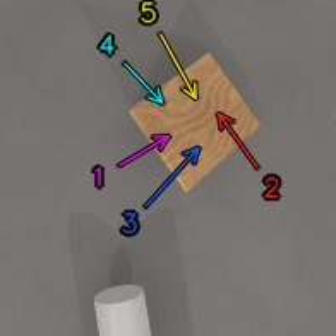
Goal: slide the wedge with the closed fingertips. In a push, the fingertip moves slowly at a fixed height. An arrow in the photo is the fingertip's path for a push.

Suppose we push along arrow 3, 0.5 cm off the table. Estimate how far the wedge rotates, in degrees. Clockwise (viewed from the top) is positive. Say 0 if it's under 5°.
-17
